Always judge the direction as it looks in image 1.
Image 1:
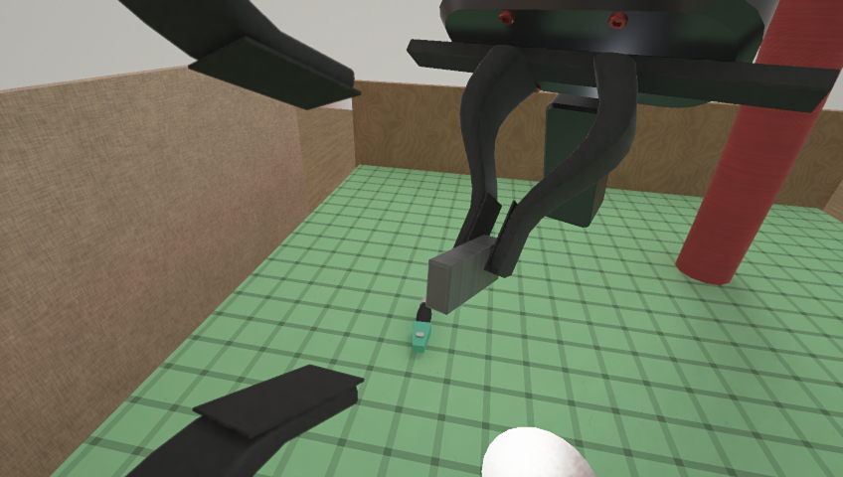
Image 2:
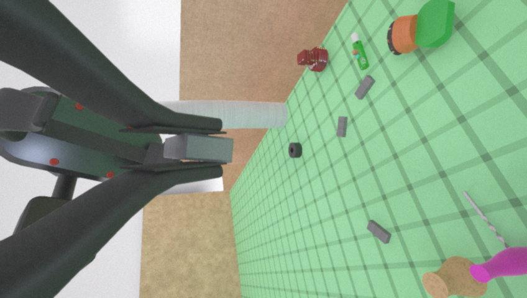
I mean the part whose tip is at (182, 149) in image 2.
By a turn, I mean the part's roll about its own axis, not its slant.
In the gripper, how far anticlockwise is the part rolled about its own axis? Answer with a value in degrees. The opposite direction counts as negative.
6

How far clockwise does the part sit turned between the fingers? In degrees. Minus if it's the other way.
-6
